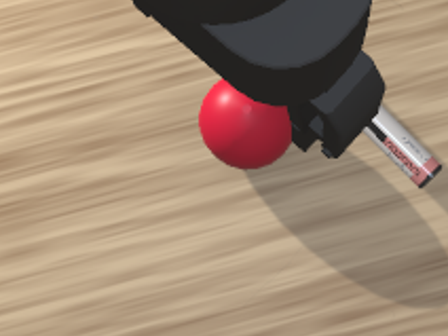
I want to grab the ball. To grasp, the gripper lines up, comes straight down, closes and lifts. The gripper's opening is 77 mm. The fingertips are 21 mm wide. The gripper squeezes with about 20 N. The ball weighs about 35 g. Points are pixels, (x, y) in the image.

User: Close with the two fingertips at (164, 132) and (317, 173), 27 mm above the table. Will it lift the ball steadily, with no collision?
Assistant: Yes
